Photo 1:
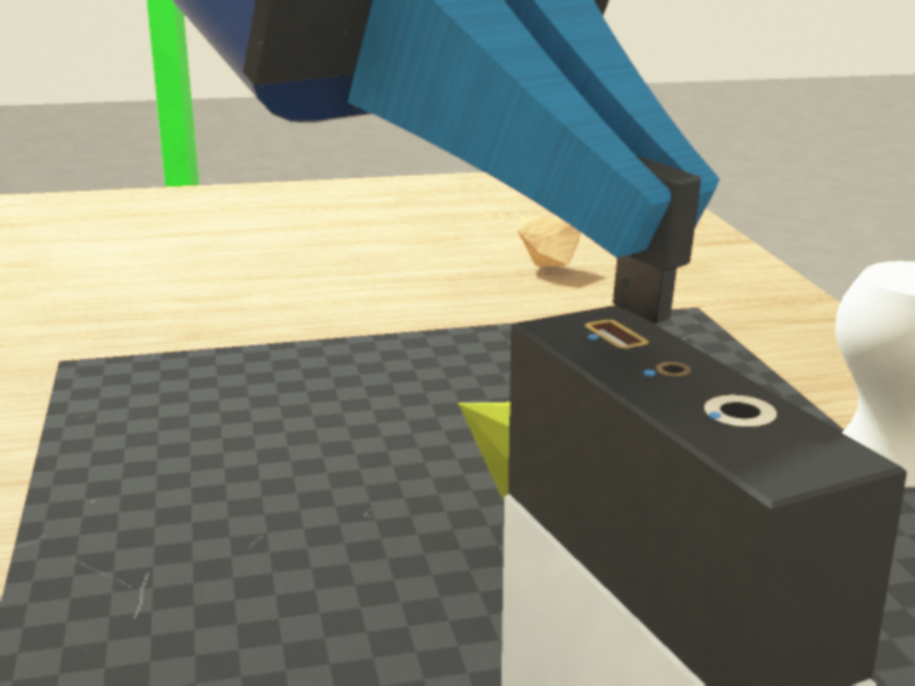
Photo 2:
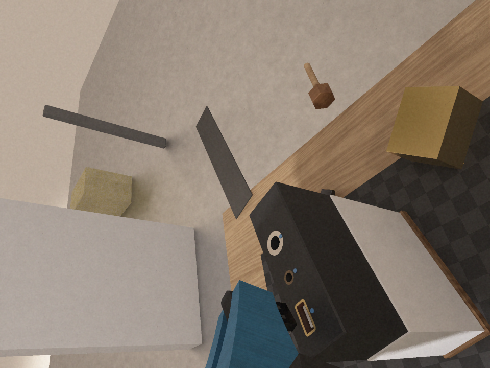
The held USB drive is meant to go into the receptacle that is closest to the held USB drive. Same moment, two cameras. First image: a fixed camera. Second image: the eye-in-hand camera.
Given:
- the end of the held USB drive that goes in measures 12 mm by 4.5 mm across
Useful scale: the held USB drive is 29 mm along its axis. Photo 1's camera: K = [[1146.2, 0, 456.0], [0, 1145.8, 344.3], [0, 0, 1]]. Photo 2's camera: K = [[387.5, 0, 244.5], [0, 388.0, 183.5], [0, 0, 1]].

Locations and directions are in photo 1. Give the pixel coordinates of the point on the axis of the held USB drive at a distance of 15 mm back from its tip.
(649, 240)
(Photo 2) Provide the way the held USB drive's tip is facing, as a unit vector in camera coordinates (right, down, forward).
[0.84, 0.24, 0.49]
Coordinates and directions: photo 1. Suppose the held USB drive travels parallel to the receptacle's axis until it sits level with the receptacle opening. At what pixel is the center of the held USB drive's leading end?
(639, 334)
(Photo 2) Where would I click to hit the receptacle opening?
(305, 317)
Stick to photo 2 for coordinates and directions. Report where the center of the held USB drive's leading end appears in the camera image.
(289, 316)
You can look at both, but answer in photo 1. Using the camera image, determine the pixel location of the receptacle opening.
(616, 333)
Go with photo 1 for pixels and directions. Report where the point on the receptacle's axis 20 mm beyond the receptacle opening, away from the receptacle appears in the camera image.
(621, 237)
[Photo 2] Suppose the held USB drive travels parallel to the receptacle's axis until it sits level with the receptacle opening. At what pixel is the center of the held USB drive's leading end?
(297, 317)
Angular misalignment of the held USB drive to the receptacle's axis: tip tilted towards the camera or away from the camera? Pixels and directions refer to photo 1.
Away
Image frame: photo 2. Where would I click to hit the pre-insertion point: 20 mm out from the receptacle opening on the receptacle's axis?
(267, 316)
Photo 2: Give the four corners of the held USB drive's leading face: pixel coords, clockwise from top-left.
(285, 302), (297, 324), (292, 332), (280, 310)
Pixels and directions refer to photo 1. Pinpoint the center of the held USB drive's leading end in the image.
(640, 311)
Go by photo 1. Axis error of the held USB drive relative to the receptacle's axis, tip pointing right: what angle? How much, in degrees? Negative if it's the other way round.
-3
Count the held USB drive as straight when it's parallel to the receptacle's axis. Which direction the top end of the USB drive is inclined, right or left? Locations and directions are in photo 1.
It is inclined to the right.
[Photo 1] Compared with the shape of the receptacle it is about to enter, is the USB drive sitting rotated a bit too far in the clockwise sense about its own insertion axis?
No
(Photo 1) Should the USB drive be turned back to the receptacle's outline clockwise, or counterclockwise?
clockwise
